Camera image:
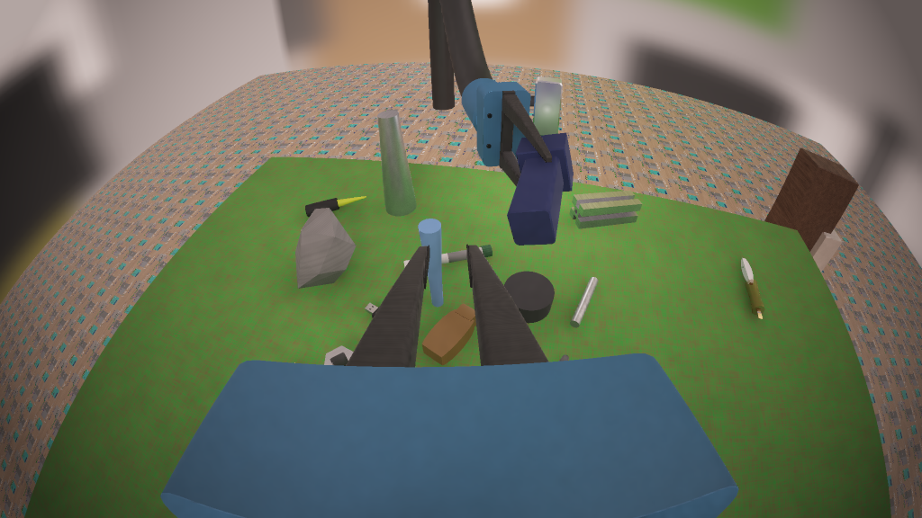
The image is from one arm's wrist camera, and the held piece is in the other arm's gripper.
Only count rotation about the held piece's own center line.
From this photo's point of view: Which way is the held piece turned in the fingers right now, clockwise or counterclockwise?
counterclockwise

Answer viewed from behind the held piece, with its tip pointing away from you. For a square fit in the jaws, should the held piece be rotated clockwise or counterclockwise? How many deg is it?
counterclockwise, 17°

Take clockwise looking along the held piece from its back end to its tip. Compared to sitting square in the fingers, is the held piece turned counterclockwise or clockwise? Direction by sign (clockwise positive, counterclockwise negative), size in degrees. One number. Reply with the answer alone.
17

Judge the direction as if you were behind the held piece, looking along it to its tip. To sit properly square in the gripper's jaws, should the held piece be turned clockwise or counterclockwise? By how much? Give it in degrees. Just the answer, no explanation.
counterclockwise, 17°

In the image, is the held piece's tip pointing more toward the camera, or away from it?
toward
